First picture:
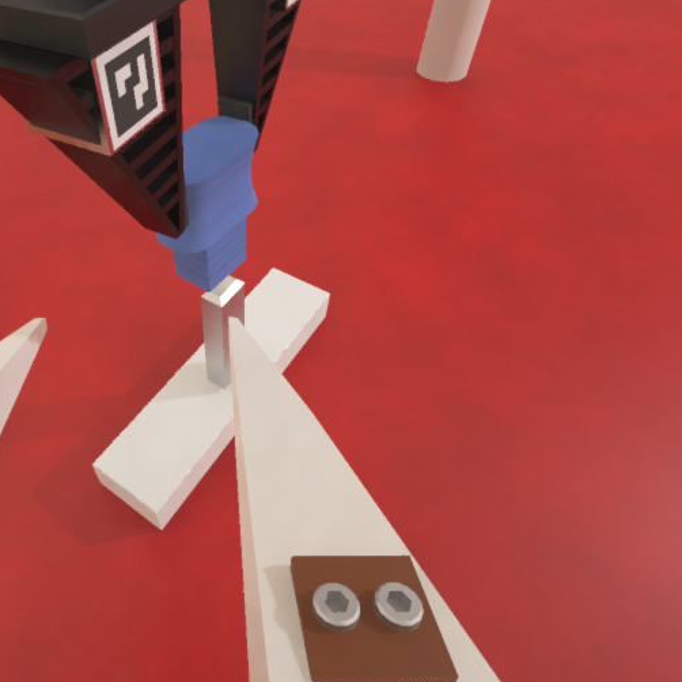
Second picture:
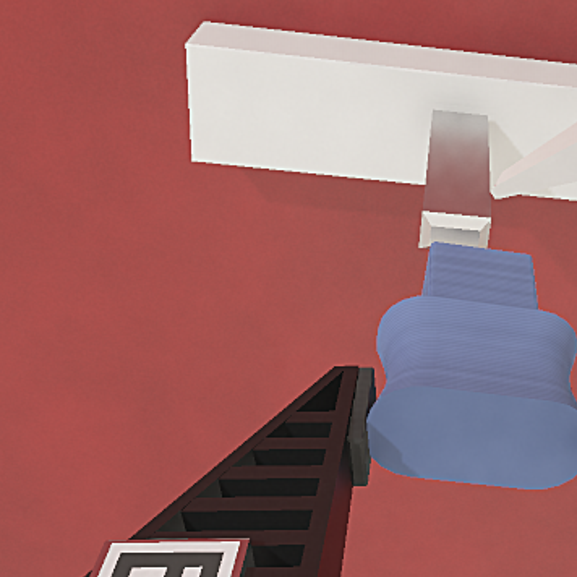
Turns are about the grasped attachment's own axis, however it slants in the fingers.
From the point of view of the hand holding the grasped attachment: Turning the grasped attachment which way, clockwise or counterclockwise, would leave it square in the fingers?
counterclockwise
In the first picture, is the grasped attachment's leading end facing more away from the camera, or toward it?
away
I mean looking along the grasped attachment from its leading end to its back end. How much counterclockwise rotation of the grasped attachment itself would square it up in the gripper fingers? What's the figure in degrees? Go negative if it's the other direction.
-10
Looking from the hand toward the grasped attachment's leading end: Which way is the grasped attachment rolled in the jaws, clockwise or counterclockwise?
clockwise
